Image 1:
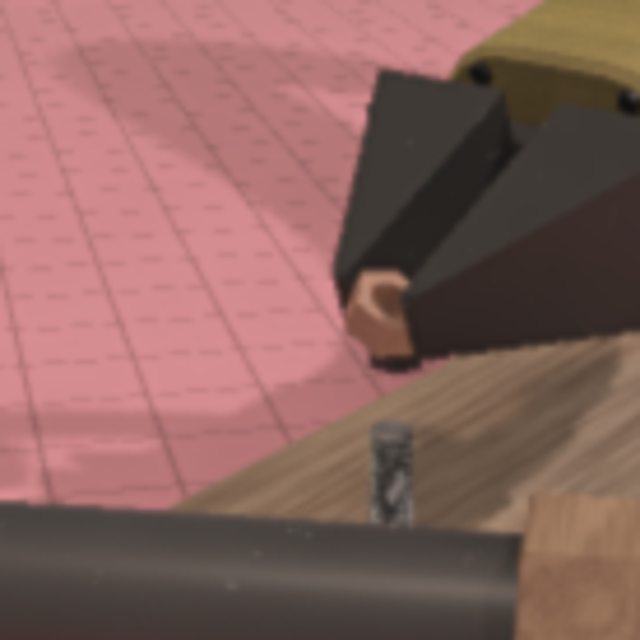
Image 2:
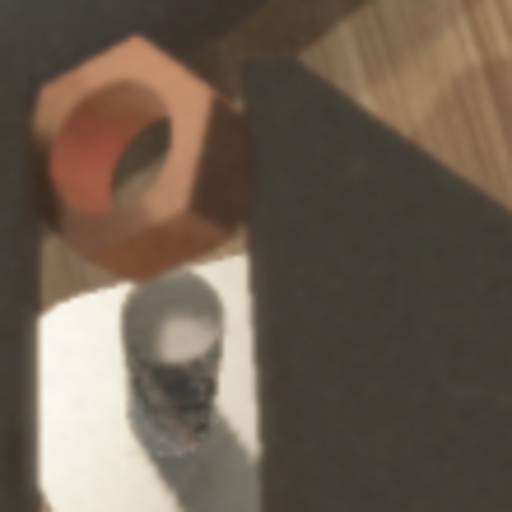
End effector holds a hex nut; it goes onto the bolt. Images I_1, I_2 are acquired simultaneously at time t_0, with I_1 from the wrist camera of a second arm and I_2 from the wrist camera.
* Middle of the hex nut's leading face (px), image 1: (379, 329)
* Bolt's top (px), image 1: (391, 427)
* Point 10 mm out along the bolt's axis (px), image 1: (392, 374)
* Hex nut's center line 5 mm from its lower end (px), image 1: (390, 308)
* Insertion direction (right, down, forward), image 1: [-0.01, 0.92, 0.39]
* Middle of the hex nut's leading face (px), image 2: (167, 178)
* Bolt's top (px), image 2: (172, 315)
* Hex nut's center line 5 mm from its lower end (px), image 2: (126, 155)
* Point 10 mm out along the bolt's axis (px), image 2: (172, 271)
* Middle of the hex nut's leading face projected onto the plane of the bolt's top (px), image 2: (167, 272)
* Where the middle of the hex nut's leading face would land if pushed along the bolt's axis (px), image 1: (379, 433)
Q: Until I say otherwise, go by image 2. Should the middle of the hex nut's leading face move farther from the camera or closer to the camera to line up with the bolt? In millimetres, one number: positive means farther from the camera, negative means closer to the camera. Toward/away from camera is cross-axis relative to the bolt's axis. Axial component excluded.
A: -3
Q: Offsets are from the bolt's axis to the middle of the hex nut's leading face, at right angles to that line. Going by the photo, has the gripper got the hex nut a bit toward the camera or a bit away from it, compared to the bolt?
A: A bit away from the camera, 3 mm.
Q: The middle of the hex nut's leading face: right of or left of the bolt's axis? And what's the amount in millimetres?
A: 0 mm
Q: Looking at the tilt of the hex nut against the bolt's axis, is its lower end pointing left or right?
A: Right
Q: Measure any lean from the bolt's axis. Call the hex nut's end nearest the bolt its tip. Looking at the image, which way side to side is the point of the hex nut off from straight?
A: Right
